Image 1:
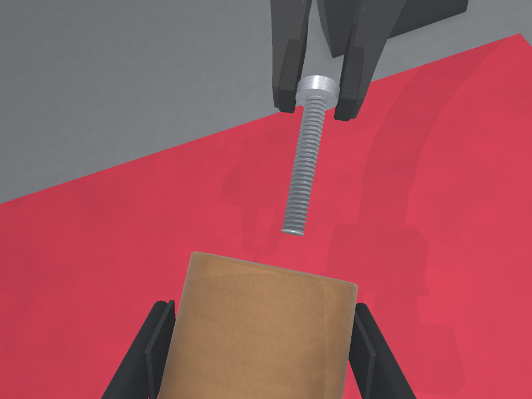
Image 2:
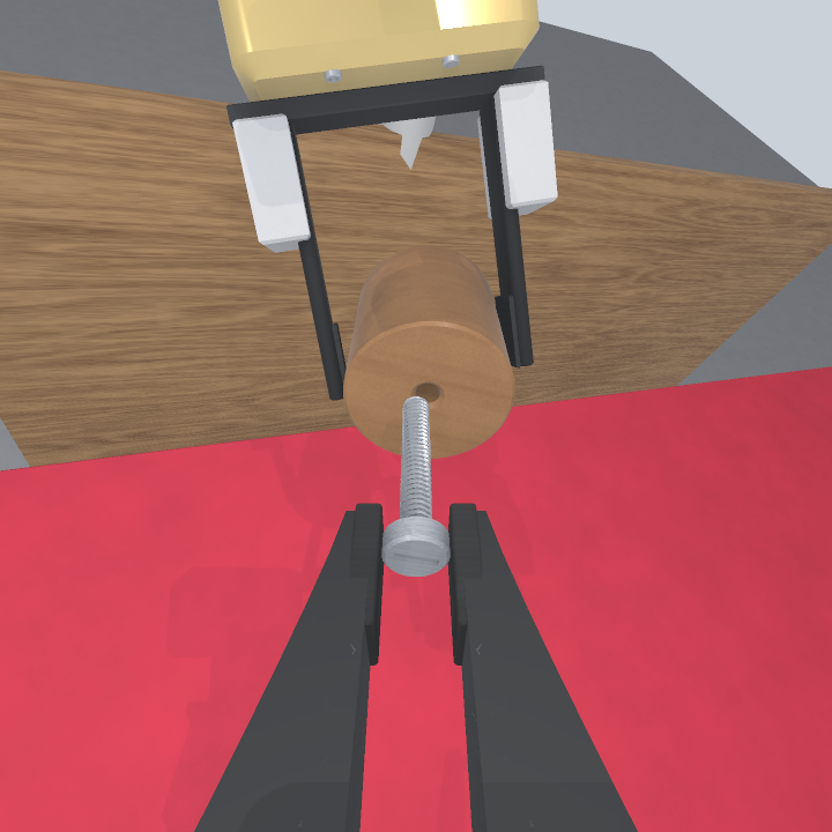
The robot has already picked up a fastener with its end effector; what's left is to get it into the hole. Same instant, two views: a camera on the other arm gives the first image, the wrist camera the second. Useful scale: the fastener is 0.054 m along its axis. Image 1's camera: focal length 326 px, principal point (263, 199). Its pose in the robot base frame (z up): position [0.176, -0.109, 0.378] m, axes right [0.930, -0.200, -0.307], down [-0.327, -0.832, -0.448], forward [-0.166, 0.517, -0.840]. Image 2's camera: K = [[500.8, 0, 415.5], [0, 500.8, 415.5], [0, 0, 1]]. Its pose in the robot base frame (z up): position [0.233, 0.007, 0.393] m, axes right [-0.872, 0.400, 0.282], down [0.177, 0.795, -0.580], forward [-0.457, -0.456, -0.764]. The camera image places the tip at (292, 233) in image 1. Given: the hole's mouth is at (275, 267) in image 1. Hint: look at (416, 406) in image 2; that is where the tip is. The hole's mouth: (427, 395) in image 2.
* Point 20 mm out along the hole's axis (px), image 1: (285, 209)
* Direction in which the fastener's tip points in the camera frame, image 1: [-0.19, 0.96, -0.18]
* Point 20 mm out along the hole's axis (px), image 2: (428, 436)
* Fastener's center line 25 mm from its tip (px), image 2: (416, 464)
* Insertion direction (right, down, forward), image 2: [0.00, -0.64, 0.77]
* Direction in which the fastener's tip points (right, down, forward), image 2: [0.00, -0.64, 0.77]
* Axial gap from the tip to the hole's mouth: 11.7 mm
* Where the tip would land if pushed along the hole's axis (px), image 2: (416, 383)
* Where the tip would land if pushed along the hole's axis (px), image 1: (285, 269)
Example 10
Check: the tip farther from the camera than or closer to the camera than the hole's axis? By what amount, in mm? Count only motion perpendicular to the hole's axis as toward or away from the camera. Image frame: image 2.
5.1 mm closer
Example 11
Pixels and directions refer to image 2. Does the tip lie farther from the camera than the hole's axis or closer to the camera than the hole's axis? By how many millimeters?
5.1 mm closer
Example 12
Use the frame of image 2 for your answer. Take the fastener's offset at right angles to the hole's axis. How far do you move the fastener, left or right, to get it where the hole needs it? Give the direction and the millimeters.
3.7 mm right
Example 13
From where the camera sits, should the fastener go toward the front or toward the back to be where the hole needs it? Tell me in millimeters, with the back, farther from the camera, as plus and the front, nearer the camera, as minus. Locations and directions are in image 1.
+5.1 mm
